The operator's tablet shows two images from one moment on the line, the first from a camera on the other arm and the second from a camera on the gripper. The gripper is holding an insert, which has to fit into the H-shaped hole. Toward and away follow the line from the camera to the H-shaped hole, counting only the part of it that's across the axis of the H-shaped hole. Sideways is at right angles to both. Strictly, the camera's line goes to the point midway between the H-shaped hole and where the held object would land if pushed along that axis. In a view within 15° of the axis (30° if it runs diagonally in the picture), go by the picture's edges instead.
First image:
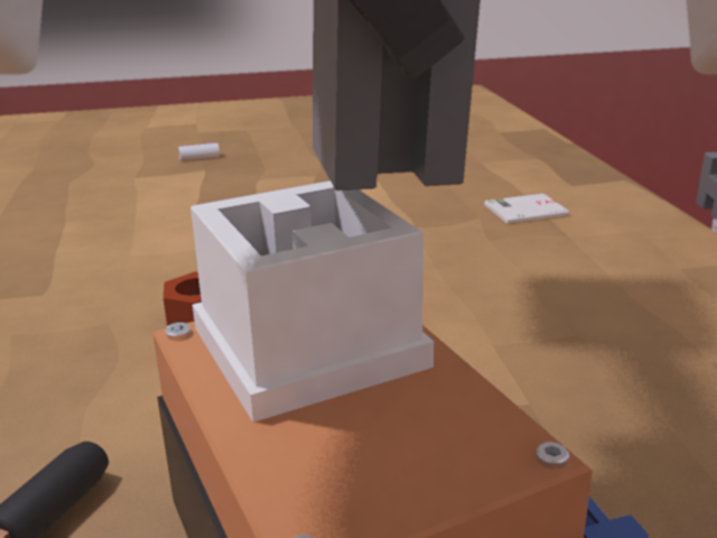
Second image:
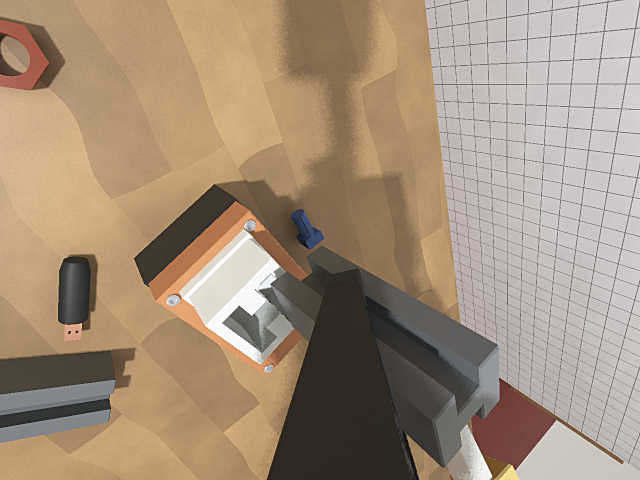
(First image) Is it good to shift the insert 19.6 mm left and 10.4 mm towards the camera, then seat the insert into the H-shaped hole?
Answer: No. Tilt the insert's rear end 3 deg left, pivoting on its tip. Turn it 14 deg counterclockwise, as seen from its rear end. Then make that move, and guide it straight in.

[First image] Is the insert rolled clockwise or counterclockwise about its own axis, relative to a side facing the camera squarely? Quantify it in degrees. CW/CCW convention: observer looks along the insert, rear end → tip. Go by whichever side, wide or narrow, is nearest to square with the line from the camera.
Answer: Counterclockwise, 15 deg
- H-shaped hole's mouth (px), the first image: (301, 217)
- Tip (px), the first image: (383, 166)
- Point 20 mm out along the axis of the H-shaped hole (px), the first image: (296, 133)
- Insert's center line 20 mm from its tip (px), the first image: (387, 83)
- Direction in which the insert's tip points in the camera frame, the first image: [-0.03, 0.90, 0.43]
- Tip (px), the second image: (306, 286)
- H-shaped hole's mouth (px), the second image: (266, 314)
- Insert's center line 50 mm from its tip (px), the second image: (383, 344)
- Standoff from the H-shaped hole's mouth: 8.3 mm
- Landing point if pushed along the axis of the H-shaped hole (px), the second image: (297, 279)
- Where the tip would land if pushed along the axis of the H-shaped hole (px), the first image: (384, 199)

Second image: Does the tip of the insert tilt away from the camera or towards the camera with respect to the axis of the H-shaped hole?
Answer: Towards
